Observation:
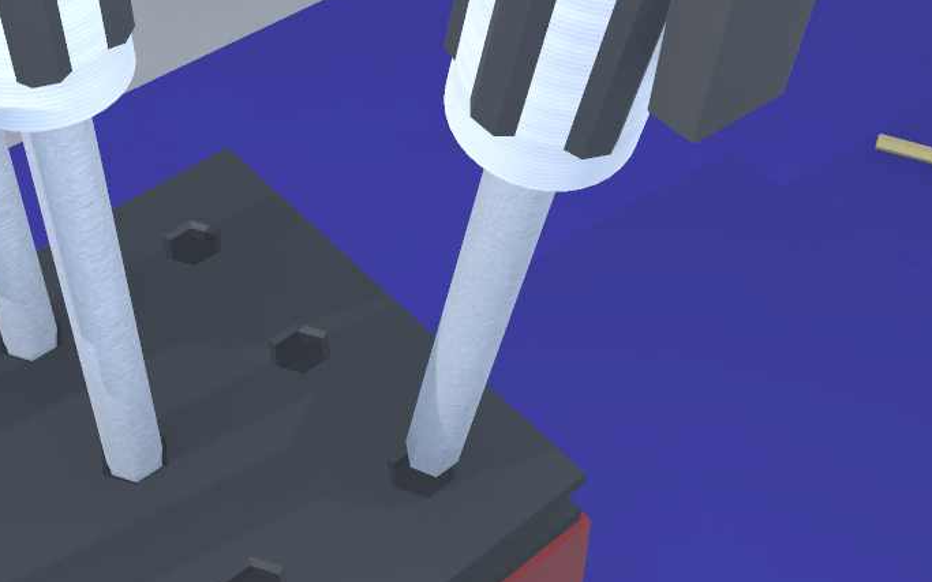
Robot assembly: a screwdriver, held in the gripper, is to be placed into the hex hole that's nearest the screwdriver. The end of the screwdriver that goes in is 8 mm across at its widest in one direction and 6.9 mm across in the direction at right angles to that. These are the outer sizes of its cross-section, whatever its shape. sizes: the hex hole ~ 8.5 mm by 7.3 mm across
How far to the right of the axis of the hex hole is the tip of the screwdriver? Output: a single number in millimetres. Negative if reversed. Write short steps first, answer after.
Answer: Bottom at [431, 452], hex hole at [421, 468]
Gap along the axis ≈ 2.0 mm
Pushed straight in, it lands at [431, 460]
Its miss has a component of 10.2 px right
Scale that way ≈ 6.98 px/mm
Offset = 10.2 / 6.98 = 1.5 mm
=> 1.5
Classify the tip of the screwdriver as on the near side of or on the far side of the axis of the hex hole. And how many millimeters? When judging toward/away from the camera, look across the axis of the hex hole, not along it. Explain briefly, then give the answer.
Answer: Bottom at [431, 452], hex hole at [421, 468]
Gap along the axis ≈ 2.0 mm
Pushed straight in, it lands at [431, 460]
Its miss has a component of 7.6 px to the far side
Scale that way ≈ 5.85 px/mm
Offset = 7.6 / 5.85 = 1.3 mm
=> 1.3 mm to the far side
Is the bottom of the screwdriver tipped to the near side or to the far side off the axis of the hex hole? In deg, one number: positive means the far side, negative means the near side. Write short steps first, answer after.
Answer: If it were straight, the screwdriver would be seen about 35° from end-on
It's seen about 25° from end-on
Its top leans 35 - 25 = 10° to the near side, so its bottom points to the far side
=> 10
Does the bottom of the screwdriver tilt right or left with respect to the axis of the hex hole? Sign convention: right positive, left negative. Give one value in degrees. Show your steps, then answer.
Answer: Bottom at [431, 452]
50 mm back along its center line: [488, 275]
If it were straight, that would be at [431, 212]
The difference has a component of 56.0 px right
At about 8.46 px/mm, that's 56.0 / 8.46 = 6.6 mm
Its top leans asin(6.6 / 50) = 8° that way, so its bottom points left
=> -8
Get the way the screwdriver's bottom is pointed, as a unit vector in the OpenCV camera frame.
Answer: [-0.17, 0.56, 0.81]
